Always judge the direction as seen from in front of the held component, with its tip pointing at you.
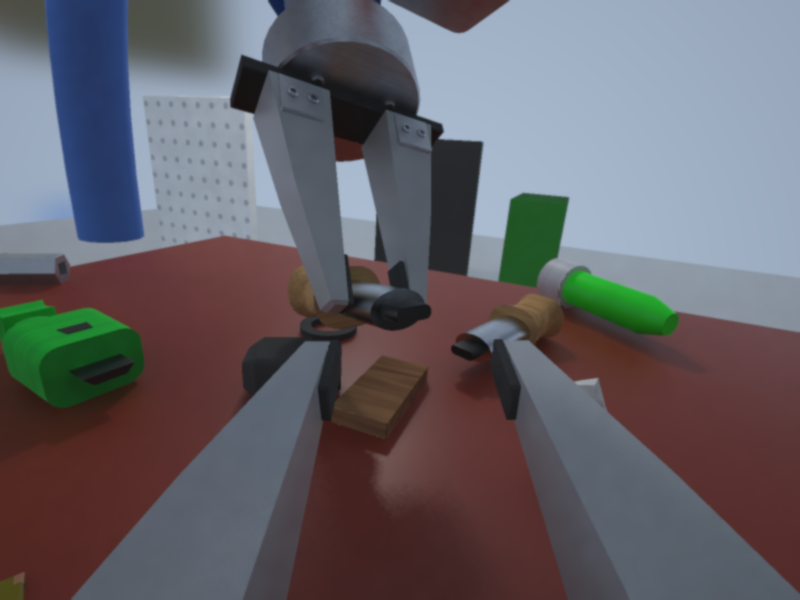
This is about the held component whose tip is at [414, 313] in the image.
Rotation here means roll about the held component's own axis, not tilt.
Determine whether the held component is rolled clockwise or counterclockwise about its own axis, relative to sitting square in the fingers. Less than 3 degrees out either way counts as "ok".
Counterclockwise
